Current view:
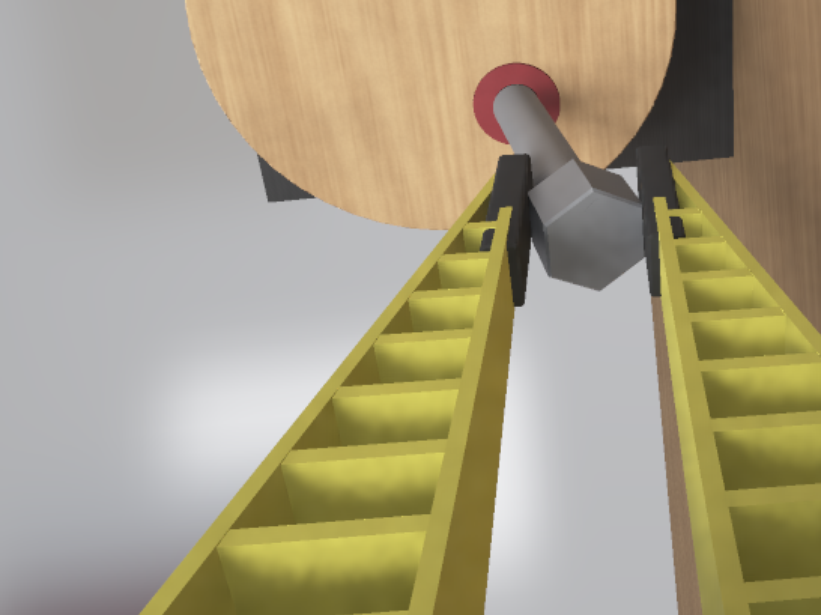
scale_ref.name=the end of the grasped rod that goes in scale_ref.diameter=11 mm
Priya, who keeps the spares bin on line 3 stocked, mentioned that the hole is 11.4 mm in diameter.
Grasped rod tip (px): (515, 106)
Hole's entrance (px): (517, 105)
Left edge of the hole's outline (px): (494, 106)
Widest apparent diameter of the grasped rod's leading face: 46 px
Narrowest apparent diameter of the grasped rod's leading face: 42 px
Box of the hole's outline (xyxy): [494, 83, 539, 126]
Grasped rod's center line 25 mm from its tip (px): (538, 144)
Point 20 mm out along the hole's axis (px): (518, 135)
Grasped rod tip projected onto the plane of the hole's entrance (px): (515, 92)
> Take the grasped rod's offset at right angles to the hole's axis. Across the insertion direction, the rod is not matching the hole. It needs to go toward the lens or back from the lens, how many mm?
Back from the lens, 3.3 mm.
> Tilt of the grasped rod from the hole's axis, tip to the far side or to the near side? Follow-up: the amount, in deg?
0°
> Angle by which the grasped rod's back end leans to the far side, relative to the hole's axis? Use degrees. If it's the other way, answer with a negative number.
0
